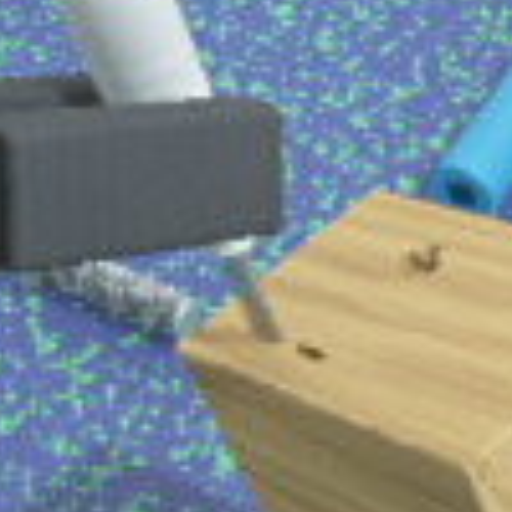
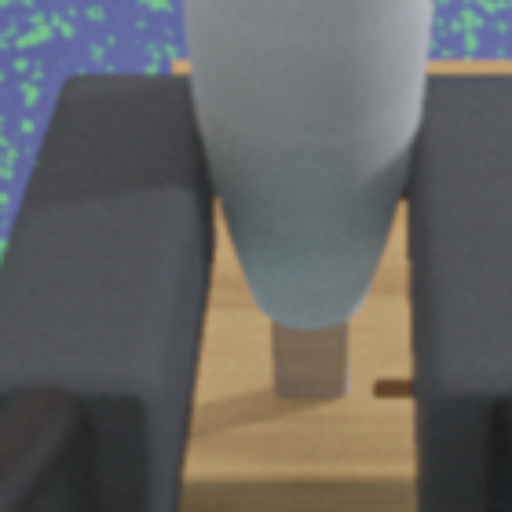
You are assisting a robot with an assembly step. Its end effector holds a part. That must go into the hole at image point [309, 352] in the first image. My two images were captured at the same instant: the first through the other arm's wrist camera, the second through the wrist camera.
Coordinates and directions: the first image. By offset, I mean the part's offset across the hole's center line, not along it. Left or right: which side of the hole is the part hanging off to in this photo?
left
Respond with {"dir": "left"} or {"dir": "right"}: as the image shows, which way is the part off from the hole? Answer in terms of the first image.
{"dir": "left"}
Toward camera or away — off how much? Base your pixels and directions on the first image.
6 mm away from the camera.
